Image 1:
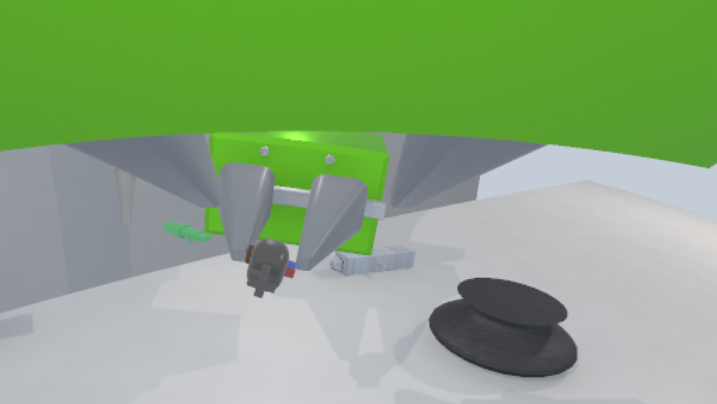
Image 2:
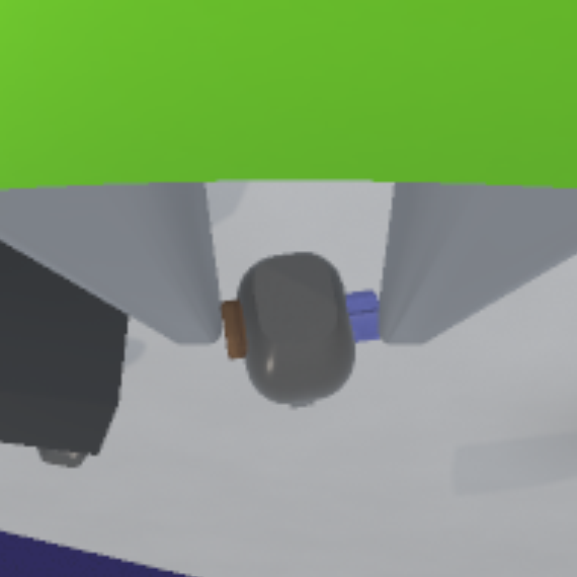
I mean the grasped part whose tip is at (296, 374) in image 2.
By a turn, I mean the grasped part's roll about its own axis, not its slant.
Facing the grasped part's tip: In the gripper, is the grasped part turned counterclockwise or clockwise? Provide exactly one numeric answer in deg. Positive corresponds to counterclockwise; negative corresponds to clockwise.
-10
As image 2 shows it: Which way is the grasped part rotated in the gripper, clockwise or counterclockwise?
Counterclockwise
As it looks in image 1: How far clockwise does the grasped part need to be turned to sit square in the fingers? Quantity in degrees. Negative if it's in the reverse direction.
-10
